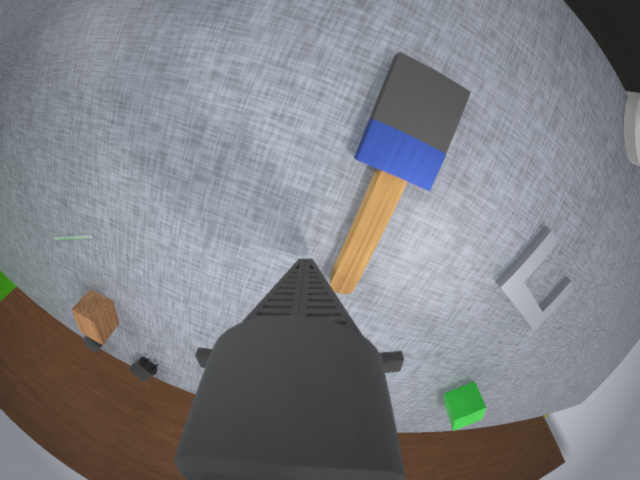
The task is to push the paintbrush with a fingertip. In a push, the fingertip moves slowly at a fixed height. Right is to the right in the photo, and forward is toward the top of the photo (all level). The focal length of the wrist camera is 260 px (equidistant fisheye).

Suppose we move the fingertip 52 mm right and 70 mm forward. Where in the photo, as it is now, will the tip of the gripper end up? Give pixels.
[388, 159]

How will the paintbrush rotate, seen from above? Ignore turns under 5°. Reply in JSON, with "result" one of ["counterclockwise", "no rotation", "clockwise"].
{"result": "no rotation"}
